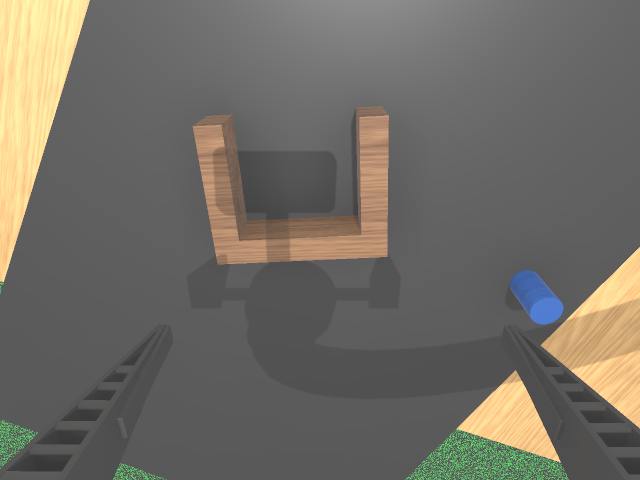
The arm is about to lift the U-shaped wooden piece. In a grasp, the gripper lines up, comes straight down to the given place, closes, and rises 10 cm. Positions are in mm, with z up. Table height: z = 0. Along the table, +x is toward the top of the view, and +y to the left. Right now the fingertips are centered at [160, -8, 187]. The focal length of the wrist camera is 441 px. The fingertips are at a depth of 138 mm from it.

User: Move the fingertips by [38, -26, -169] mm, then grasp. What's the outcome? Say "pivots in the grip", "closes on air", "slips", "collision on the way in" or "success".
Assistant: success

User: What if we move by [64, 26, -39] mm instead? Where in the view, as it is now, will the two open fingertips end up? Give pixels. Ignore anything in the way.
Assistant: [100, 103] and [413, 101]

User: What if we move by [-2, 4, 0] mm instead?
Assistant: [161, 337] and [488, 337]
